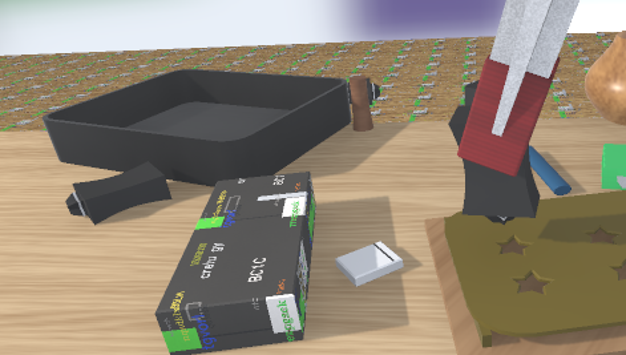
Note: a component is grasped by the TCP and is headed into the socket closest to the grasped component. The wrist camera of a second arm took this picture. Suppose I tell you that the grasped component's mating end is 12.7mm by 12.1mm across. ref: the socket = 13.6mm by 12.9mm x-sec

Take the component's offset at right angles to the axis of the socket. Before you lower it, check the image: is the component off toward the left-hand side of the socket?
Yes

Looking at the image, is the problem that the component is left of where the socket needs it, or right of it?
It's left of it.

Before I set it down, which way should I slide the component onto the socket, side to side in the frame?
Right

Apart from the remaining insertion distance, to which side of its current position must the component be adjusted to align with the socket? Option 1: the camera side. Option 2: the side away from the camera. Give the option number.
1

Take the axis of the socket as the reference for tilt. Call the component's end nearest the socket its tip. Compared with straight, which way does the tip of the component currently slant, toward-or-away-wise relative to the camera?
Away from the camera

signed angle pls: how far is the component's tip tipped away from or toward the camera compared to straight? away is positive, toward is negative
+7°

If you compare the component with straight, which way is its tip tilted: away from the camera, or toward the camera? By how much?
Away from the camera, 7 degrees

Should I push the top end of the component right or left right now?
Right

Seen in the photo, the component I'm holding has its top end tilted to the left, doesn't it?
Yes

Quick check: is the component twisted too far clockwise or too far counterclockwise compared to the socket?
clockwise

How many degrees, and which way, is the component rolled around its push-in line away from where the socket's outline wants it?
25° clockwise.

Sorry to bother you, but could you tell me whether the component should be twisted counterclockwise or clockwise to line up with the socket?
Counterclockwise
